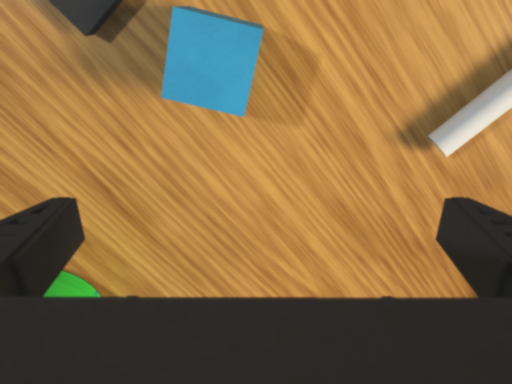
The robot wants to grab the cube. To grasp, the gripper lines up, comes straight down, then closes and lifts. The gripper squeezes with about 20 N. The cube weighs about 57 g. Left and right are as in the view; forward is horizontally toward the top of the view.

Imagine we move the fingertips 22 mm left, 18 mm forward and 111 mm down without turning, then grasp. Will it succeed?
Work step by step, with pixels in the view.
Open fingertips: (119, 83) and (316, 83)
Their height above the table: 15 mm
Way in: clear.
The fingers overlap it by 24 mm from their tips.
Width at the pads: 42 mm
Once gripped, the pads press on it about 5° from head-on.
Weight: about 57 g
Center of mass: (214, 59), 14 mm horizontally from the middle of where it's gripped
The pads can hold that.
Answer: Yes.

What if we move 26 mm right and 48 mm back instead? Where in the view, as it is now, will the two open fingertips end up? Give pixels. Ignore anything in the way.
(185, 340) and (488, 341)

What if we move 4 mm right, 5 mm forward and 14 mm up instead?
(71, 227) and (484, 228)
